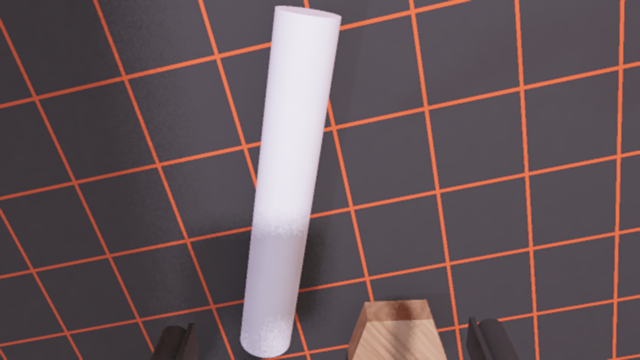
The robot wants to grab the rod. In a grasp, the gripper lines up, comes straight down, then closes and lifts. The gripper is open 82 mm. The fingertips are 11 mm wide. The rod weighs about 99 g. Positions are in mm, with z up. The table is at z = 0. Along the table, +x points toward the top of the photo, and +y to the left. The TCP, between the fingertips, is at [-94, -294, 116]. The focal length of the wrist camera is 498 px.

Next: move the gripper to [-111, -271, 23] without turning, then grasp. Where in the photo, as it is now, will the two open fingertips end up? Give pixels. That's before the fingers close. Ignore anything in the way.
[197, 231] and [364, 227]

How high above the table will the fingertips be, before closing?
23 mm

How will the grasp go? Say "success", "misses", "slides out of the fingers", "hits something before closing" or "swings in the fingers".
slides out of the fingers

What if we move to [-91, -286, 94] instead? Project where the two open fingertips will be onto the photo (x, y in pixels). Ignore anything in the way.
[187, 286] and [427, 280]

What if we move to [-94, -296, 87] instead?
[222, 281] and [452, 275]

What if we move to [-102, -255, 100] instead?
[97, 321] and [336, 316]
